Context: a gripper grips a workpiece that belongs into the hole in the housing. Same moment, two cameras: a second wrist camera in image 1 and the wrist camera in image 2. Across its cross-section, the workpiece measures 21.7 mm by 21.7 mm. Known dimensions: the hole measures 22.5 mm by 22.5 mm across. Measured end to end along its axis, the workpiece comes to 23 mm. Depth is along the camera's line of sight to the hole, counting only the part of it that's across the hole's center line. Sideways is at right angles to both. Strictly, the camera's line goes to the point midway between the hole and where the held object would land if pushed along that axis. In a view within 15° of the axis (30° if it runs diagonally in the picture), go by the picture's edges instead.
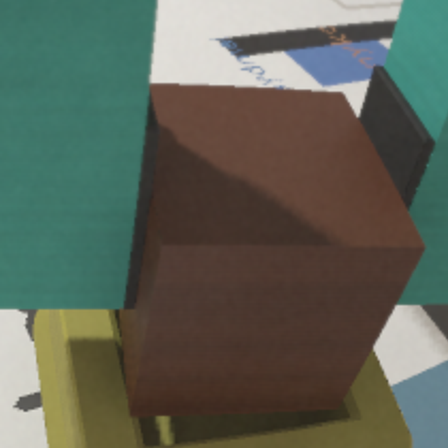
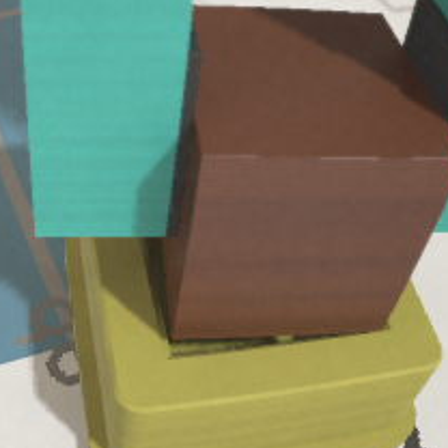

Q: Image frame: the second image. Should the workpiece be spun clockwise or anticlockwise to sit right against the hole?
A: anticlockwise
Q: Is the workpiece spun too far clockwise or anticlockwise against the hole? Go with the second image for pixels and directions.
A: clockwise
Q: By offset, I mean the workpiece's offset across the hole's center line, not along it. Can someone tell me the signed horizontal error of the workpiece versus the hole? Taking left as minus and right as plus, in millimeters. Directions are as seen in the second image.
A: +1.0 mm
